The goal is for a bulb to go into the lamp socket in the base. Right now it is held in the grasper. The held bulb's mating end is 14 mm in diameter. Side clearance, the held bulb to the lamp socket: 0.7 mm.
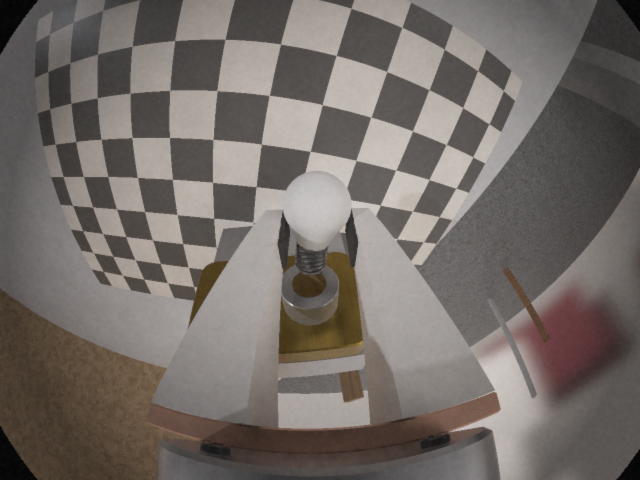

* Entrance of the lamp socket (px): [309, 283]
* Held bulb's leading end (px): [309, 265]
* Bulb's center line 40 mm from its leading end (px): [320, 180]
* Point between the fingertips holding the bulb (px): [317, 219]
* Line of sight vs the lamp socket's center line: 37 degrees
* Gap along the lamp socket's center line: 3.5 mm
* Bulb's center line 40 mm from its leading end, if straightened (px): [305, 187]
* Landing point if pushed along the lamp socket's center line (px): [310, 270]

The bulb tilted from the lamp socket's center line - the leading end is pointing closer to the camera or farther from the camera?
Closer

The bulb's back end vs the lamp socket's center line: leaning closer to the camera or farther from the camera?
Farther

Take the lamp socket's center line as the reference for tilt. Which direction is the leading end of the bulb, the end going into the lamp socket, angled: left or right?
left

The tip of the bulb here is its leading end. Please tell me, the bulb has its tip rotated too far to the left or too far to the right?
Too far to the left.

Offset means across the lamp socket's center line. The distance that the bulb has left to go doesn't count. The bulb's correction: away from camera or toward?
Toward the camera.
